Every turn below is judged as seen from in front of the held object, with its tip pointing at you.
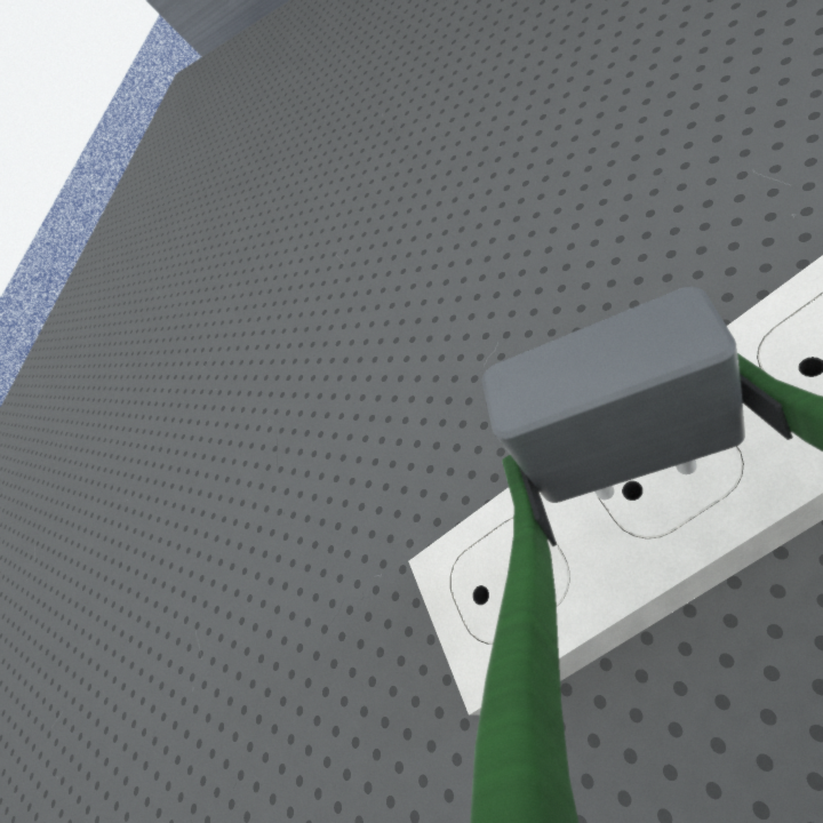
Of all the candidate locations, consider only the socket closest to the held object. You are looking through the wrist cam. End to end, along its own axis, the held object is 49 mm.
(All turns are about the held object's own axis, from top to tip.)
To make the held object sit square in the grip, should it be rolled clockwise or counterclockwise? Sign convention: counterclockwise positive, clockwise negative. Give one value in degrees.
-8.4
